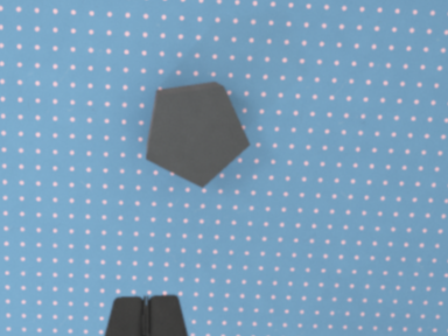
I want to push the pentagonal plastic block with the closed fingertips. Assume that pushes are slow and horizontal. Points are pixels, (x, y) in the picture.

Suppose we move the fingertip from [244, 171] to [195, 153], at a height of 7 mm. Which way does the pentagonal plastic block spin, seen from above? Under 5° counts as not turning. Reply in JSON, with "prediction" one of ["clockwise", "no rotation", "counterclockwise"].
{"prediction": "clockwise"}
